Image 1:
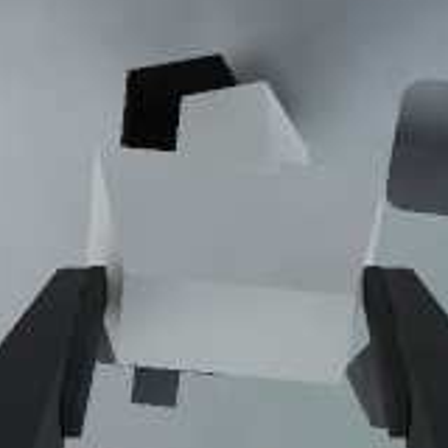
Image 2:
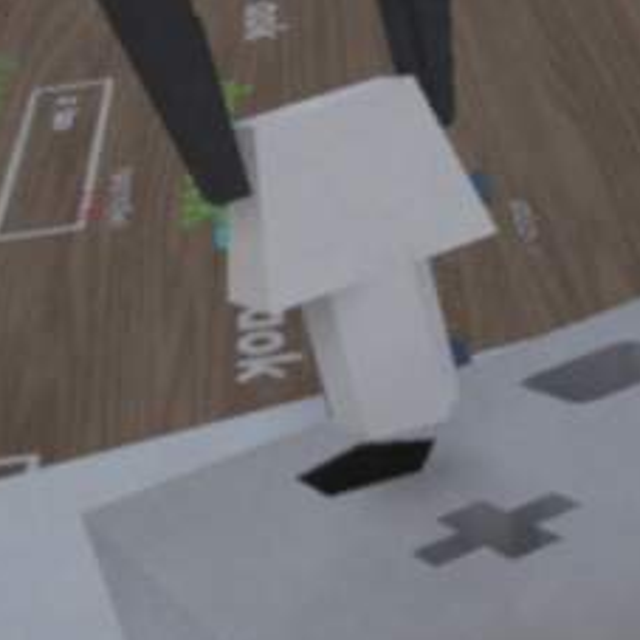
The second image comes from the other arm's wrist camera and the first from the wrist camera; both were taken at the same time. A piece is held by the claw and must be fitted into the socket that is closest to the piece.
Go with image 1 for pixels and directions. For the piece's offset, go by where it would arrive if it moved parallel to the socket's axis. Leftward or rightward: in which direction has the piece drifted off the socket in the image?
Rightward
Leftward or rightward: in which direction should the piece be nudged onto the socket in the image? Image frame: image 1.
Leftward
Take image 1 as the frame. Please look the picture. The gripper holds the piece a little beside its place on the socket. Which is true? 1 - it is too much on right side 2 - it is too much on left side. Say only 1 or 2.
1
